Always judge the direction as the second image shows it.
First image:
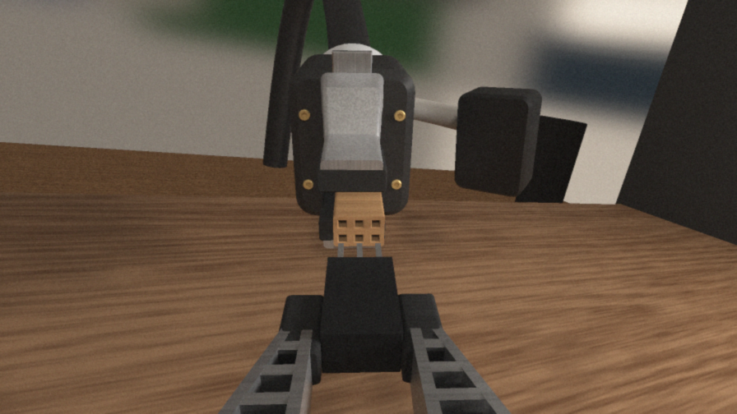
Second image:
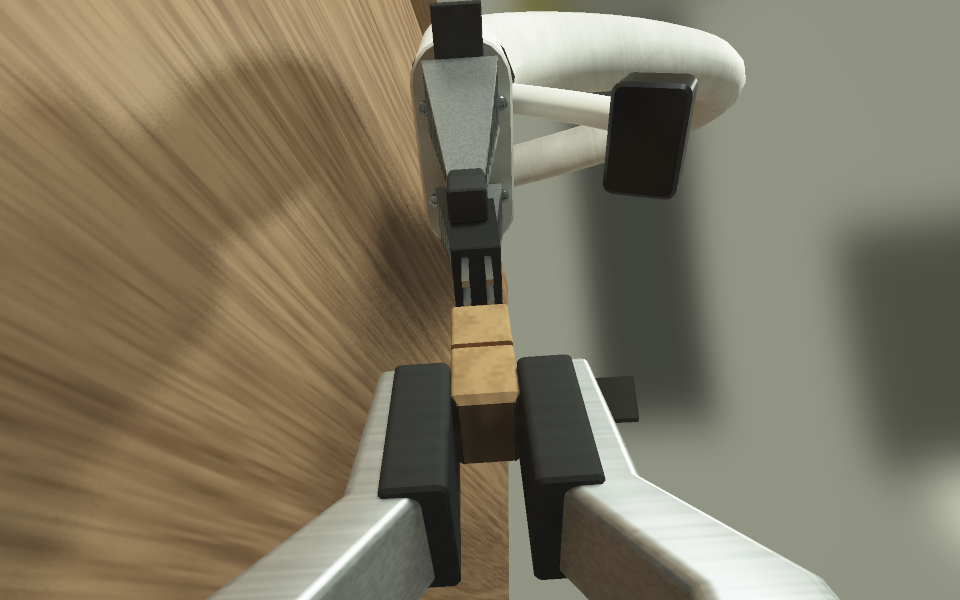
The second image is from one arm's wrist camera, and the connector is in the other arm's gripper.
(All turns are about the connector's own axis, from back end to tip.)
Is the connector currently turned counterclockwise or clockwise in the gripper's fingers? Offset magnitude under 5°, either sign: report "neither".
neither
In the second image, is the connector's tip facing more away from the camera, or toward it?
Toward
